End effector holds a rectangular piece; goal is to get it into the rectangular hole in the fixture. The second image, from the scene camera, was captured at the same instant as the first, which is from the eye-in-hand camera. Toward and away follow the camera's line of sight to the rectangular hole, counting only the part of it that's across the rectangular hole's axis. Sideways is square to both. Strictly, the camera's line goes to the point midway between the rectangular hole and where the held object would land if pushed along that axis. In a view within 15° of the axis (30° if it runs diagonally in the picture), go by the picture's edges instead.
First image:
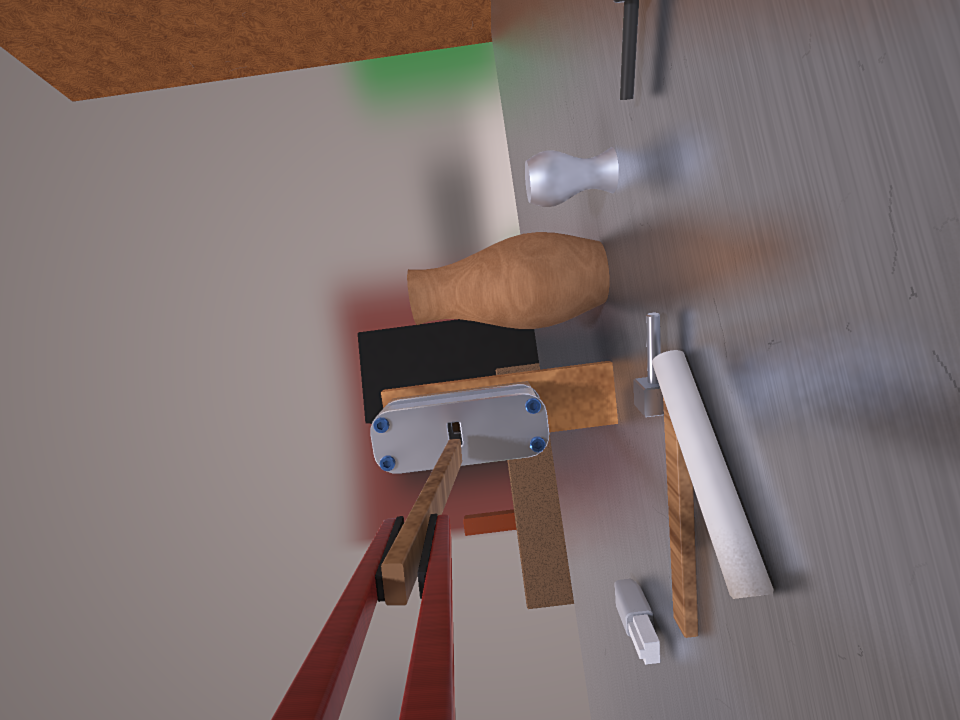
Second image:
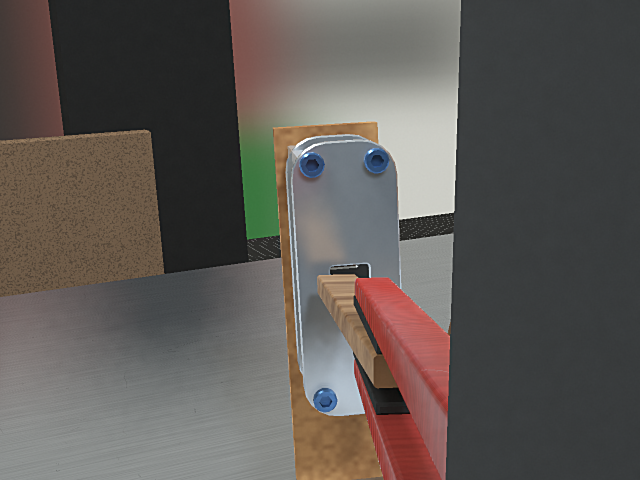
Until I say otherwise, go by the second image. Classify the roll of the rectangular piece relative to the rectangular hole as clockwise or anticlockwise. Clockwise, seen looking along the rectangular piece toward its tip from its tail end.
clockwise
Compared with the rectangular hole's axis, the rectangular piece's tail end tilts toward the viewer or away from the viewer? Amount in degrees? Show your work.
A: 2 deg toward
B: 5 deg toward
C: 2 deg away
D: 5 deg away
If it were straight, the rectangular piece would be seen about 16° from end-on
It's seen about 11° from end-on
Its tail end leans 16 - 11 = 5° toward the viewer, so its tip points away from the viewer
Answer: B
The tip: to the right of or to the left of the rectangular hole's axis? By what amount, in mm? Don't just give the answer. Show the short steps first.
Tip at (336, 284), rectangular hole at (350, 275)
Gap along the axis ≈ 8.0 mm
Pushed straight in, it lands at (332, 276)
Its miss has a component of 15.7 px to the left
Scale that way ≈ 3.81 px/mm
Offset = 15.7 / 3.81 = 4.1 mm
Answer: left, 4.1 mm
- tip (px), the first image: (455, 451)
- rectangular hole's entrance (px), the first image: (454, 434)
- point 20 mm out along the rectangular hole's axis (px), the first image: (451, 449)
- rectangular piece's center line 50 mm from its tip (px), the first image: (429, 507)
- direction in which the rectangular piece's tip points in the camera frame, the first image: [0.10, -0.14, 0.98]
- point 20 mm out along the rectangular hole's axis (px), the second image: (361, 294)
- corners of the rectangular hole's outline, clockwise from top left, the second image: (330, 266), (368, 263), (369, 283), (331, 286)
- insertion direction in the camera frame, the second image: [-0.11, -0.19, 0.98]
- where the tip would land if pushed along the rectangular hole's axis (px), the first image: (456, 444)
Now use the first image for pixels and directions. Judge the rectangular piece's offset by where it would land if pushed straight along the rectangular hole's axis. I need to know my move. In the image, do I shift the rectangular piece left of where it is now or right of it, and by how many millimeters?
Left of it, 1.4 mm
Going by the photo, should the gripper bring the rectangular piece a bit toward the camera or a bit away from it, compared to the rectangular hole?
A bit toward the camera, 4.3 mm.
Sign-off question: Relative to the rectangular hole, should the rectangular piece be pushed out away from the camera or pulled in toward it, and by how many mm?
In toward the camera, 4.3 mm
